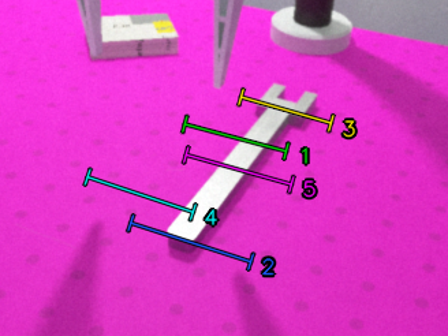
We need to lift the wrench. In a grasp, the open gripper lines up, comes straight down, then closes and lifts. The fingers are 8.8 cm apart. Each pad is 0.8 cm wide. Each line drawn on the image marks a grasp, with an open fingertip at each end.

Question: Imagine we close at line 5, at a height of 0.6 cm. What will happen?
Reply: It's held firmly, and lifts cleanly.
